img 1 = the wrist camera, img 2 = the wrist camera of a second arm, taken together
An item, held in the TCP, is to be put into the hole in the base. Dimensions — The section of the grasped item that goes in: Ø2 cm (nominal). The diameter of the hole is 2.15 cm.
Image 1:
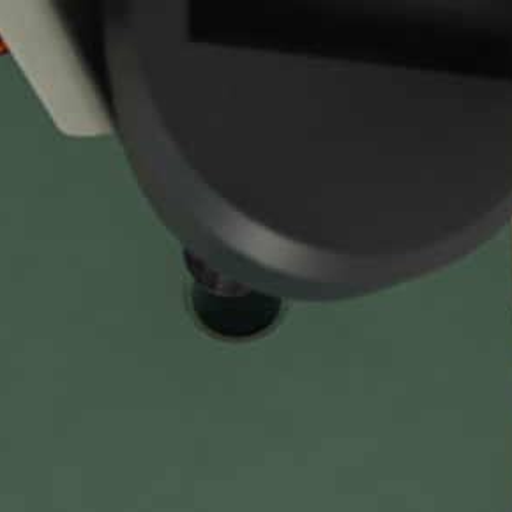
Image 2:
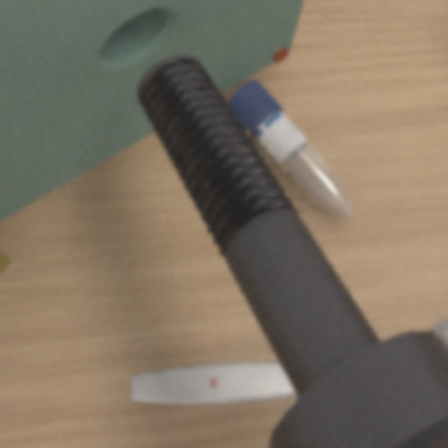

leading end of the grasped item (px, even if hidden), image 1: [228, 251]
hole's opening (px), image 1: [237, 291]
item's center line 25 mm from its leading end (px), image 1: [241, 229]
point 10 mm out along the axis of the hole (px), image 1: [236, 274]
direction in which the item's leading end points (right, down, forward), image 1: [-0.22, -0.07, 0.97]
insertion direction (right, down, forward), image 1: [-0.09, 0.19, 0.98]
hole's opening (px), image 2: [138, 39]
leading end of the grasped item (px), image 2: [169, 81]
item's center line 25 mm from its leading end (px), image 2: [210, 149]
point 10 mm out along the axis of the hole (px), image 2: [157, 66]
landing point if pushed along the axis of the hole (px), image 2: [143, 43]
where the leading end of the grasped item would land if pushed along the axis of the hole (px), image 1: [230, 276]
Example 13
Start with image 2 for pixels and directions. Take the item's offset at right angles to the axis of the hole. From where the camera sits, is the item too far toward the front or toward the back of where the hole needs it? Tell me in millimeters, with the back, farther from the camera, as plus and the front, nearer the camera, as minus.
+3.9 mm
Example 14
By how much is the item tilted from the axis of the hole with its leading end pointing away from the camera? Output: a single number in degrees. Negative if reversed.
17
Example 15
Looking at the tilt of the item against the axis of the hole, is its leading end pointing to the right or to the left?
right
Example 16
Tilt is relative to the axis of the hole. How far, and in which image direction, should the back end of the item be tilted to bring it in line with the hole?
3° to the right
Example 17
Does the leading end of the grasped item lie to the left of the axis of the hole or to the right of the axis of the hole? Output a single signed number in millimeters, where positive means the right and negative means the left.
0.6
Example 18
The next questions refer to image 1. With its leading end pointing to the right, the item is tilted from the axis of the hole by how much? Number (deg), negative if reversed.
-6
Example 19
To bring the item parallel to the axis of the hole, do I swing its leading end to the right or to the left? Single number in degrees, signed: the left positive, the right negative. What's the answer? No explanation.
-6
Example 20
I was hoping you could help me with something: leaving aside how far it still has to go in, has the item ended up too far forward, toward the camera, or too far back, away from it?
back
